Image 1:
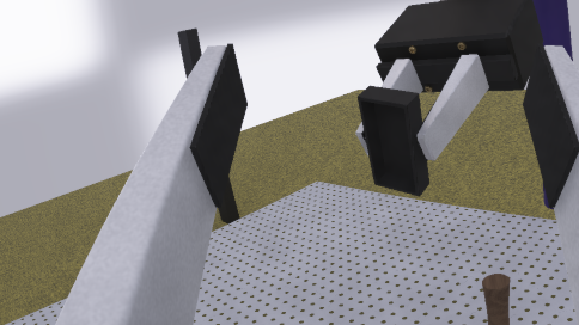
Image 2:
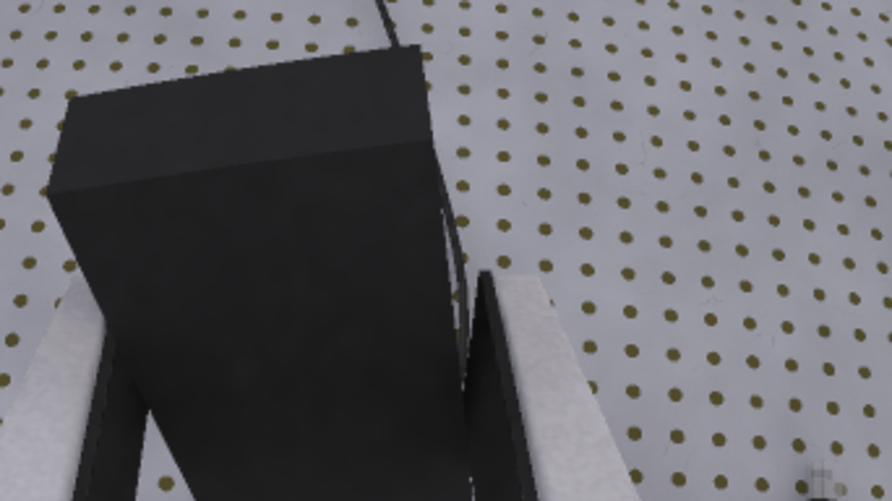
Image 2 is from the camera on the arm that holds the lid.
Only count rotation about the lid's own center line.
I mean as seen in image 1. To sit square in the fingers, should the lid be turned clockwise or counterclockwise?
Counterclockwise
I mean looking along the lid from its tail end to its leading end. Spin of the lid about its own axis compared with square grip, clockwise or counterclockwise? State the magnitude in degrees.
Counterclockwise, 10°
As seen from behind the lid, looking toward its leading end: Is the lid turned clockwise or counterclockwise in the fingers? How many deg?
Counterclockwise, 10°
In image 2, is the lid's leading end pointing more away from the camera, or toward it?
Away
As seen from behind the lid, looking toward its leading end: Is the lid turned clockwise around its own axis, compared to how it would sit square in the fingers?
No
